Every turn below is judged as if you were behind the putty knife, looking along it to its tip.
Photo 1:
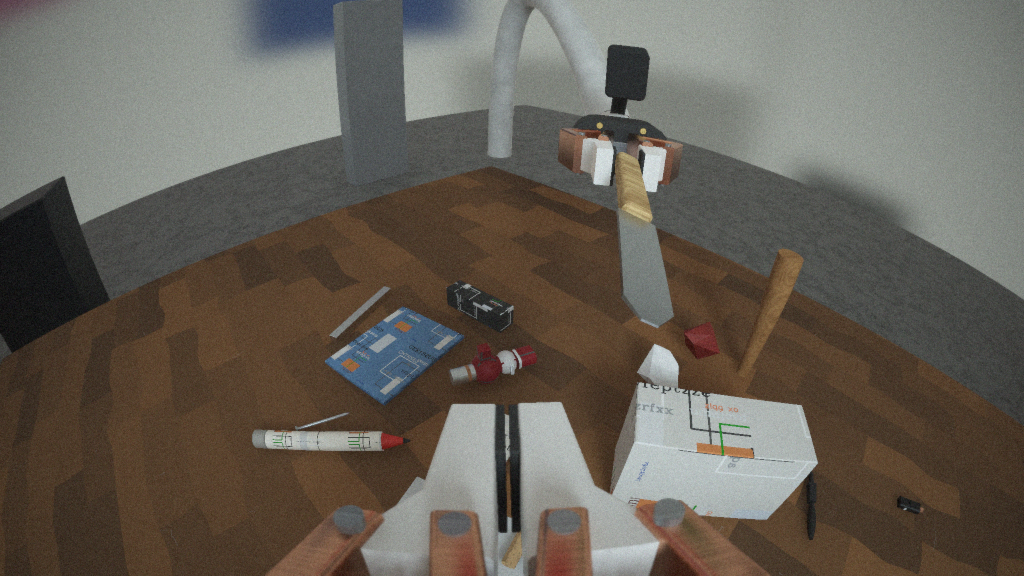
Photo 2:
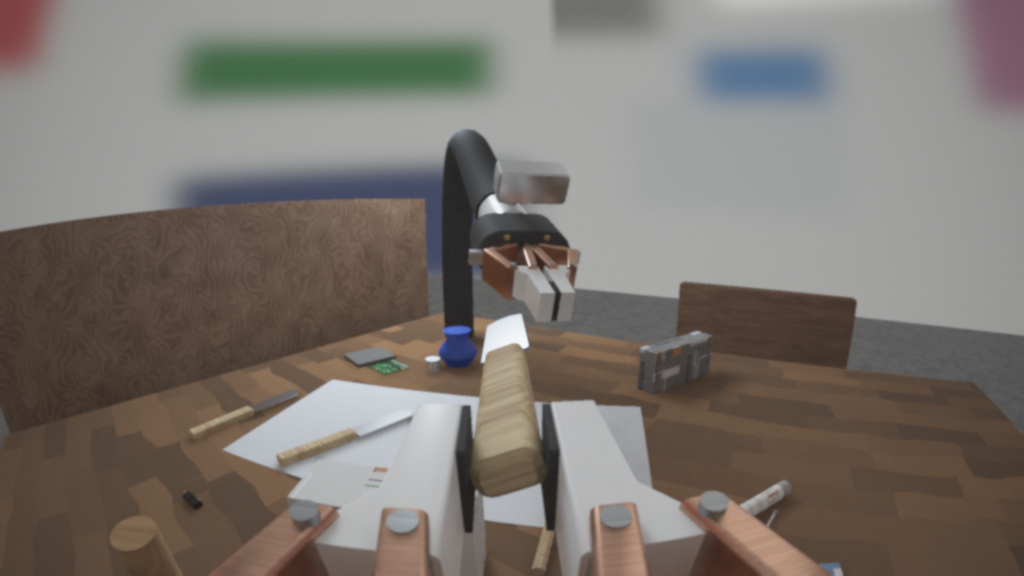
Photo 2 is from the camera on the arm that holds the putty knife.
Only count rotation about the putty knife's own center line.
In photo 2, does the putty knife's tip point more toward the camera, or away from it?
Away
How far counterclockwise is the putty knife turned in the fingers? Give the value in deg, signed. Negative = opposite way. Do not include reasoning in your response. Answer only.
19
